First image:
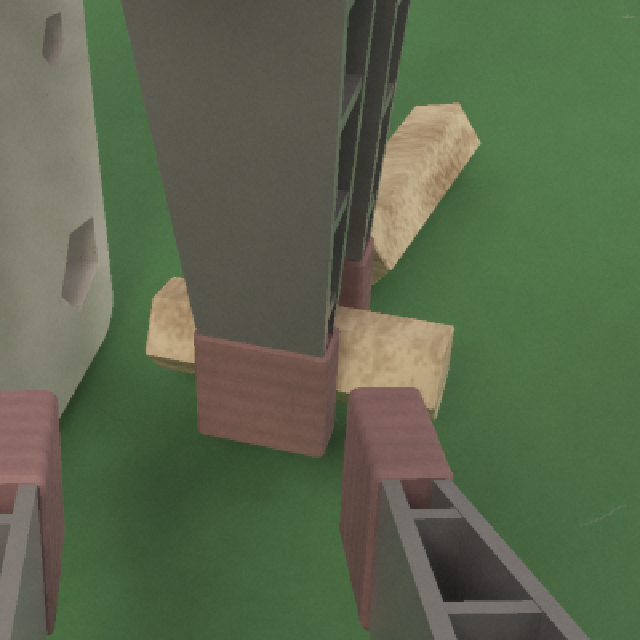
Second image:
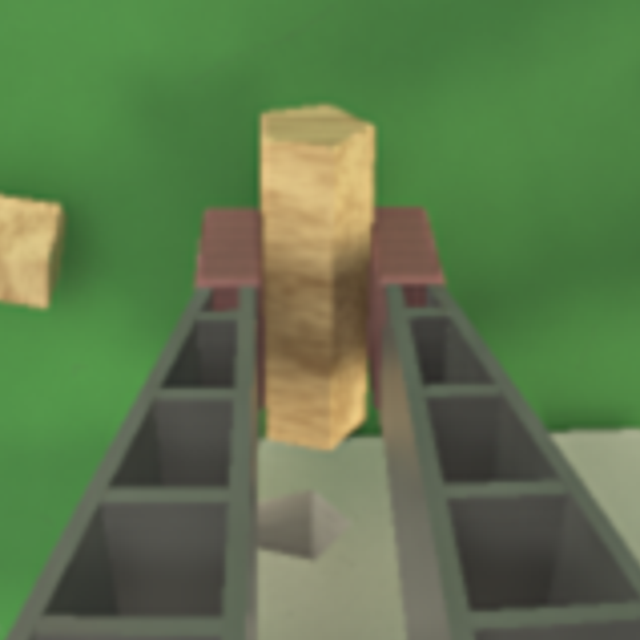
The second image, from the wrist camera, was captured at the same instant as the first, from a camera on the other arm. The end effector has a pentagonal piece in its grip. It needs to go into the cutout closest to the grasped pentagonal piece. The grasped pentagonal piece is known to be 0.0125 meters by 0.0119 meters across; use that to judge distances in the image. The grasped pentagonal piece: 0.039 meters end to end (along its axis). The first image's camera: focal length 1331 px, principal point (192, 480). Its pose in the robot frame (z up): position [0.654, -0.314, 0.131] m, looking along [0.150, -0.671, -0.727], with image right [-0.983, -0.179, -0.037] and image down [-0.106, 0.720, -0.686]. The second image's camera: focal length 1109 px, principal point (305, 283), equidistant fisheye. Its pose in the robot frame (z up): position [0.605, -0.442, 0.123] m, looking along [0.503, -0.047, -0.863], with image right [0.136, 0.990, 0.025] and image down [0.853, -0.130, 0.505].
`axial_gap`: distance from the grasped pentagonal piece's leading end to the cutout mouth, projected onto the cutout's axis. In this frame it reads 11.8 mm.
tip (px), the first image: (160, 322)
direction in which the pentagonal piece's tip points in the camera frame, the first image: [-0.95, -0.20, 0.24]
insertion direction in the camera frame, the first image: [-0.95, -0.20, 0.24]
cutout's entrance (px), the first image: (80, 264)
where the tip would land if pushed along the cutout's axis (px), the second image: (310, 492)
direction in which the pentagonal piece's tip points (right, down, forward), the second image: [0.00, 0.86, 0.50]
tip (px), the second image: (310, 420)
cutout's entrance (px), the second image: (296, 524)
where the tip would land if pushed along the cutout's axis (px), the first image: (79, 307)
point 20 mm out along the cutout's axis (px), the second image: (296, 394)
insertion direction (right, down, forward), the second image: [0.00, 0.86, 0.50]
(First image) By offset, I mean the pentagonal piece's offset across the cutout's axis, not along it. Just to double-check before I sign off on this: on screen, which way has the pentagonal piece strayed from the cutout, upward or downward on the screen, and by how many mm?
Downward, 5.7 mm
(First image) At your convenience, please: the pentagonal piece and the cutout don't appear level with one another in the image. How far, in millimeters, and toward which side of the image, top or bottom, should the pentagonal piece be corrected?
Toward the top, 5.7 mm
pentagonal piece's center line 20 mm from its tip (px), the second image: (311, 278)
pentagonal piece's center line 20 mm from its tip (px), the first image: (303, 349)
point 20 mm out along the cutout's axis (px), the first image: (221, 289)
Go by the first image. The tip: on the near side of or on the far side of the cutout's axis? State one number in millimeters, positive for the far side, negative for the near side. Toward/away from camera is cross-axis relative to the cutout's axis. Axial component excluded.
2.5
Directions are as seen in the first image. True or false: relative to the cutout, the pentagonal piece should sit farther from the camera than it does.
False
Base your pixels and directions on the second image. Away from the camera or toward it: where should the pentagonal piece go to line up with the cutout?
Toward it
